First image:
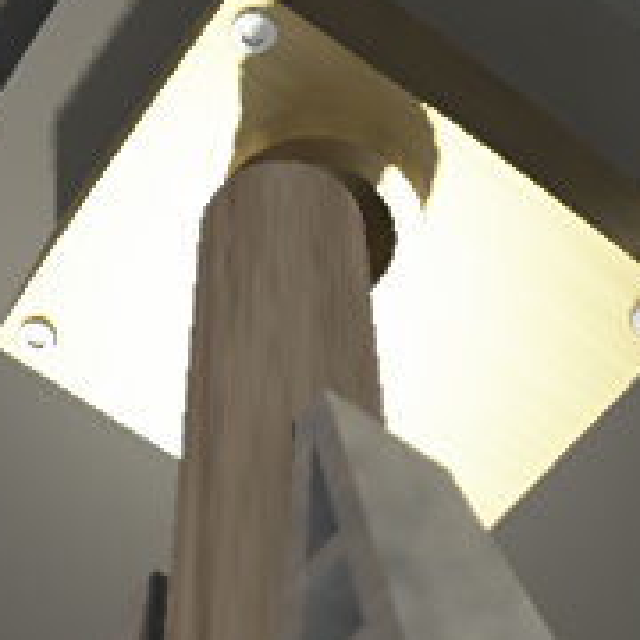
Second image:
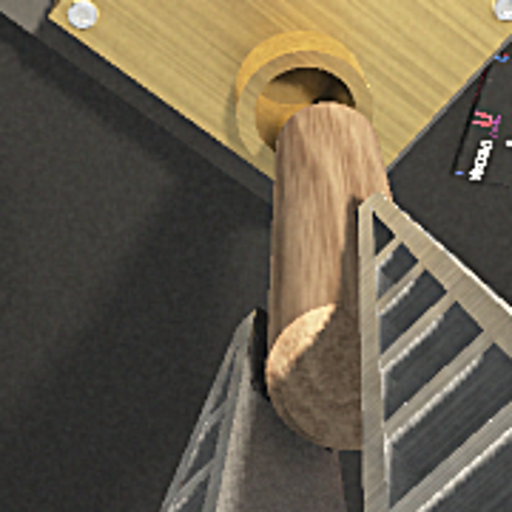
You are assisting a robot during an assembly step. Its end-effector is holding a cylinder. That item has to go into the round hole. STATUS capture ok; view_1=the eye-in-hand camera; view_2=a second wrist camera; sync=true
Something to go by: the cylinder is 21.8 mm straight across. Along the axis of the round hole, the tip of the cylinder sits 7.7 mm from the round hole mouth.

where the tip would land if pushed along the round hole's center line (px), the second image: (323, 134)
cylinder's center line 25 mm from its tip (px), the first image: (282, 327)
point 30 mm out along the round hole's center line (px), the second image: (320, 175)
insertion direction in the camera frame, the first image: [0.09, -0.61, 0.79]
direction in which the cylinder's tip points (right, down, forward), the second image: [0.06, -0.22, 0.97]
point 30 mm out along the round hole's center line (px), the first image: (301, 336)
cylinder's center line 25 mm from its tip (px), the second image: (331, 193)
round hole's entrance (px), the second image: (305, 114)
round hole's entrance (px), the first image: (317, 237)

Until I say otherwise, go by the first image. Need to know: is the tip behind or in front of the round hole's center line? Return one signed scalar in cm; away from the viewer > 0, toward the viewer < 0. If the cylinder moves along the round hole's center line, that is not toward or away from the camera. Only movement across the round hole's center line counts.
-0.4

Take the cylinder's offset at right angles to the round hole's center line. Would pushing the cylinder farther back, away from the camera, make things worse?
No
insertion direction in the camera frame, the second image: [-0.03, -0.30, 0.95]
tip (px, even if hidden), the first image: (281, 229)
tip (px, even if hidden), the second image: (327, 148)

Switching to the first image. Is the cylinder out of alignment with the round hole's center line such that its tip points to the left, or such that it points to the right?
left

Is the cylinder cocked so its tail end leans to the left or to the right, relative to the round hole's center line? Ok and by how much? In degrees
5.9 degrees right
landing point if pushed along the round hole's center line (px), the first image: (285, 207)

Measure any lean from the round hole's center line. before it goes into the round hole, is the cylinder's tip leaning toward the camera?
yes

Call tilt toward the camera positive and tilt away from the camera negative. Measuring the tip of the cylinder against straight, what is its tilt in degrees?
+3.5°

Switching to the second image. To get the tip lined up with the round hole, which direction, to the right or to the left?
left

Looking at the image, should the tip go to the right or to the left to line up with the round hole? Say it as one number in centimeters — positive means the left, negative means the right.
0.3

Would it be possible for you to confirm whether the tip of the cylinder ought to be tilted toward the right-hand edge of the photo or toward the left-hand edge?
It ought to be tilted toward the left-hand edge.
